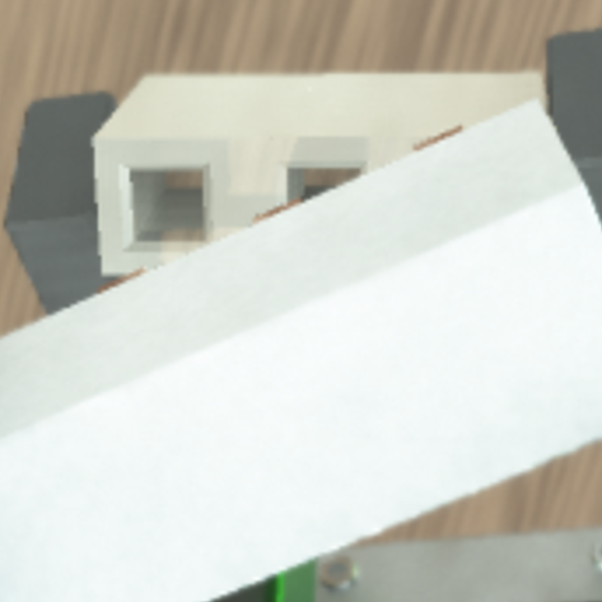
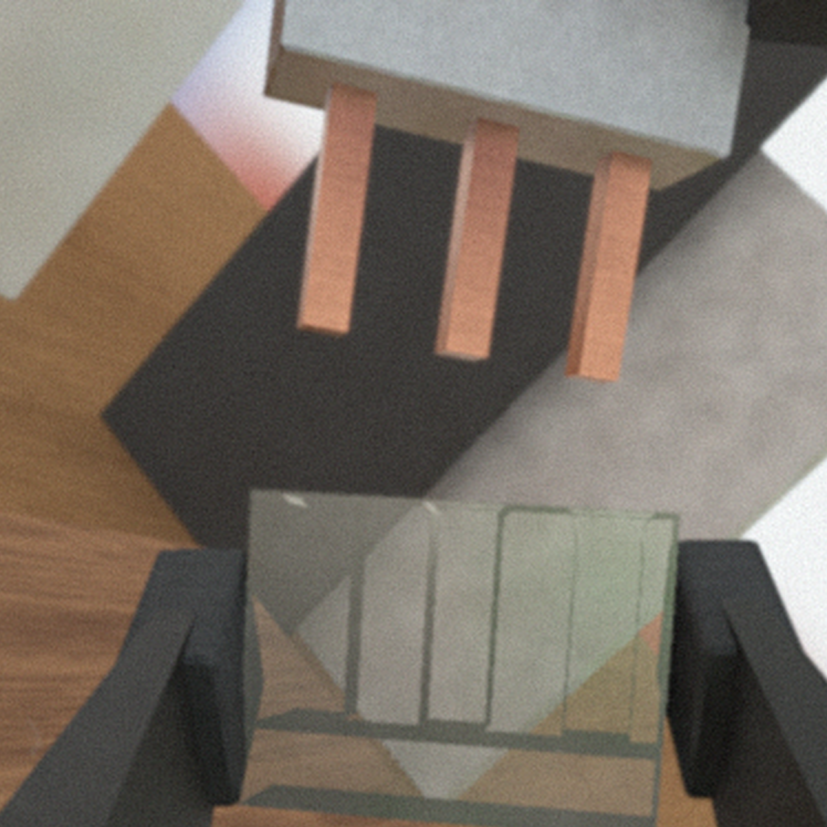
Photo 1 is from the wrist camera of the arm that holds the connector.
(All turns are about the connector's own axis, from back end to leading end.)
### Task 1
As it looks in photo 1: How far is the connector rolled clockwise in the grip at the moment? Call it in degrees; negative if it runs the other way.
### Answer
-23
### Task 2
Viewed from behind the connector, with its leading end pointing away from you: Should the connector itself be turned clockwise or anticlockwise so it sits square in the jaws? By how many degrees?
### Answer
23° clockwise
